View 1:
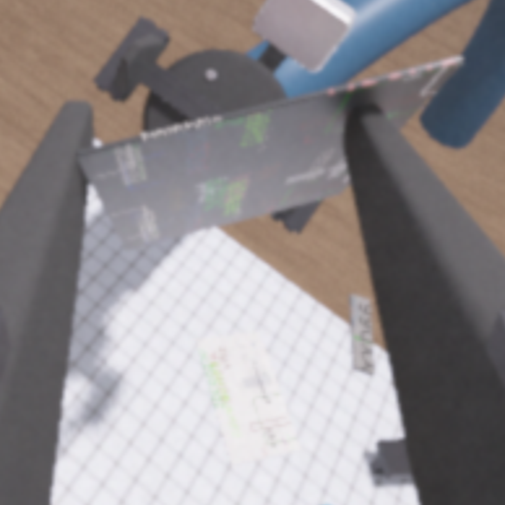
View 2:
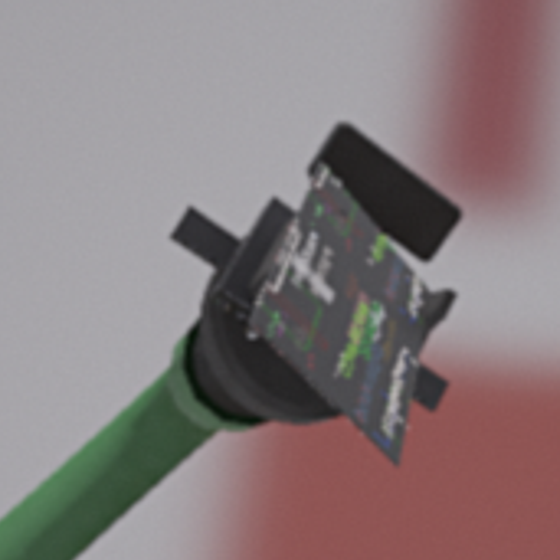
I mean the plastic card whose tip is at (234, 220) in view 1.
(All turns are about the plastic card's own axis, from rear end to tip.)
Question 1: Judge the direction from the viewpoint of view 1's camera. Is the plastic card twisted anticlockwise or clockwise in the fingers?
Anticlockwise
